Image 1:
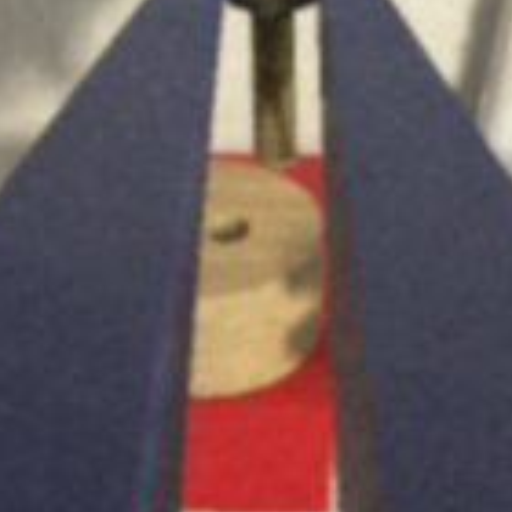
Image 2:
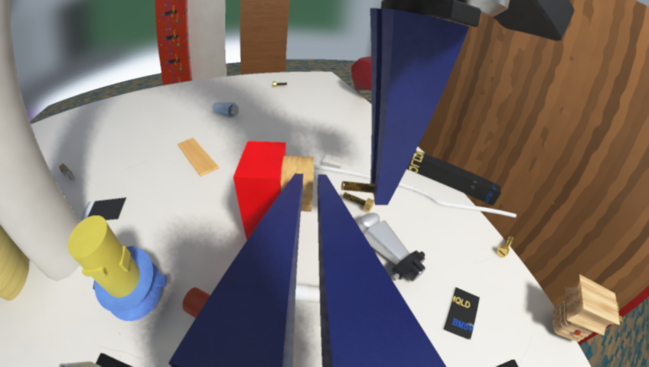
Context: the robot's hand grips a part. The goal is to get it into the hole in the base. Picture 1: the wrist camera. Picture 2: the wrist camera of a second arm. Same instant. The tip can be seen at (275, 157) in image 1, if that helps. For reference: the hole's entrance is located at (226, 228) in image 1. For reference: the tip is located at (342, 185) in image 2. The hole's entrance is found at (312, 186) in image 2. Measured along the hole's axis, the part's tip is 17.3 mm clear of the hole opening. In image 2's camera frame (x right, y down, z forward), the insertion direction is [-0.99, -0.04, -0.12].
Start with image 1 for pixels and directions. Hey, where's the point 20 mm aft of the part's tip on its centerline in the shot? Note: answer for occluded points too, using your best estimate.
(272, 11)
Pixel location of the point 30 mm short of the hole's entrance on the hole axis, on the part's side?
(221, 42)
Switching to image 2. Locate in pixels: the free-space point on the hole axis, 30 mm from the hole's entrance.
(358, 188)
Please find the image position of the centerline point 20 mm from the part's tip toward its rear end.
(373, 188)
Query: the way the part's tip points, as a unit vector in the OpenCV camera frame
[-0.98, -0.10, -0.20]
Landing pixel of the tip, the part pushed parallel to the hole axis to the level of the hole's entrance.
(312, 184)
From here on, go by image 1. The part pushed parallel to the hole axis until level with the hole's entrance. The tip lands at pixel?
(276, 262)
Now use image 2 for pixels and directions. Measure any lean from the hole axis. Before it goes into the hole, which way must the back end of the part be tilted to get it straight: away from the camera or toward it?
The back end must be tilted 4.6° toward the camera.
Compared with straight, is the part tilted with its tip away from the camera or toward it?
It's tilted with its tip toward the camera.
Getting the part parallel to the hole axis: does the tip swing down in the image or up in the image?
down
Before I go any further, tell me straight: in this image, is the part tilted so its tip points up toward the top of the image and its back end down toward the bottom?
Yes
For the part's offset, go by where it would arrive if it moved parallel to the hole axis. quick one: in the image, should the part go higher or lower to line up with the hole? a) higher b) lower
b
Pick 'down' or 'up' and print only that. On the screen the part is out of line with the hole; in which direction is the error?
up
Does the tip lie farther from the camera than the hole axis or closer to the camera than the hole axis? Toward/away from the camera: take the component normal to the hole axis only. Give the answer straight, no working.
closer
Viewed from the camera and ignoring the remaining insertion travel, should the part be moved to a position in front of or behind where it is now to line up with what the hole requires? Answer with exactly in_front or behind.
behind
